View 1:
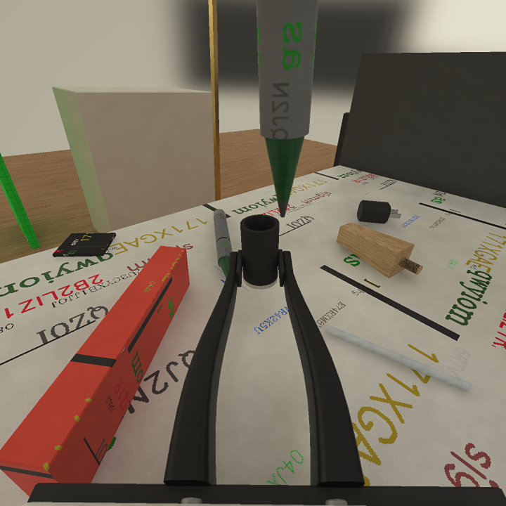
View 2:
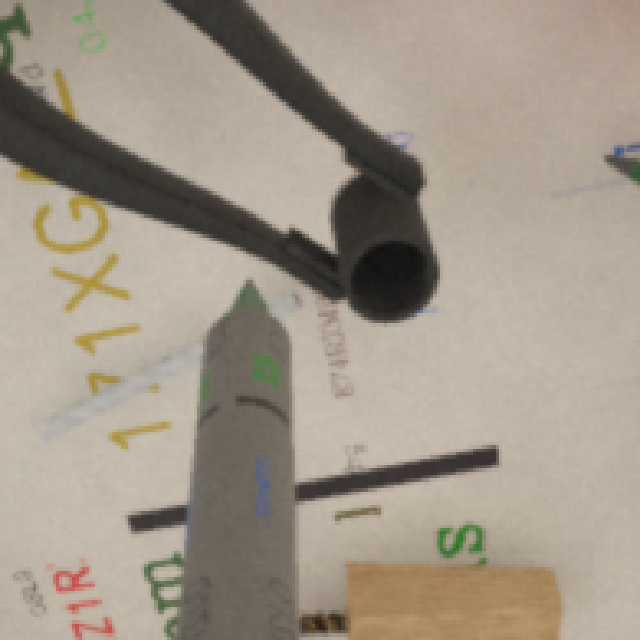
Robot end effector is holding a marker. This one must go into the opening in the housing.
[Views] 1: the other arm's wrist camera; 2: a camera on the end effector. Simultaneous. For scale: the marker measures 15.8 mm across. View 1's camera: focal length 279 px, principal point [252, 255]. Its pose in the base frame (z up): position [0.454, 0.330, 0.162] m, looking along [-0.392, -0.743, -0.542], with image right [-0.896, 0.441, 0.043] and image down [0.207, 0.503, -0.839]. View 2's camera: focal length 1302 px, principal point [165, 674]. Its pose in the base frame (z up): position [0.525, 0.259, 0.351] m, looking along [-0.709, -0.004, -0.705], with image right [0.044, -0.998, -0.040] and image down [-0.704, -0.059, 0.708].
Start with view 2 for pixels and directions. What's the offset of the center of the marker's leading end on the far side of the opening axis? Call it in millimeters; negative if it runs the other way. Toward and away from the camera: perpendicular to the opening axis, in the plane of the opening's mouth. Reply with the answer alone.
-13
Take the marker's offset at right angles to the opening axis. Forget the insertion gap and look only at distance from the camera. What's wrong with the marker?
Too close to the camera.
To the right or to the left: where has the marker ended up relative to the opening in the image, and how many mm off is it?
To the left, 28 mm
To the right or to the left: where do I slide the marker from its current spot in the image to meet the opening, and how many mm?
To the right, 28 mm
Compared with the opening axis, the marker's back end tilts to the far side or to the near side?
near side
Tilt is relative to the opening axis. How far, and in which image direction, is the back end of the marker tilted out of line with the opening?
2° to the left
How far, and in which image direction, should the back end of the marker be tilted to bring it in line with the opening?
2° to the right
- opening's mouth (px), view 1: [259, 223]
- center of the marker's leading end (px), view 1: [282, 216]
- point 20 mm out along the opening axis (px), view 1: [259, 185]
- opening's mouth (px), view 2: [390, 278]
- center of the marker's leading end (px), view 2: [249, 283]
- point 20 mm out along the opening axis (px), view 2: [401, 322]
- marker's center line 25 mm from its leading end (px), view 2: [247, 336]
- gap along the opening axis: 18 mm
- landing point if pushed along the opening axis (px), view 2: [247, 245]
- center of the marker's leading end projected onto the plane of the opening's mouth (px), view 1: [281, 254]
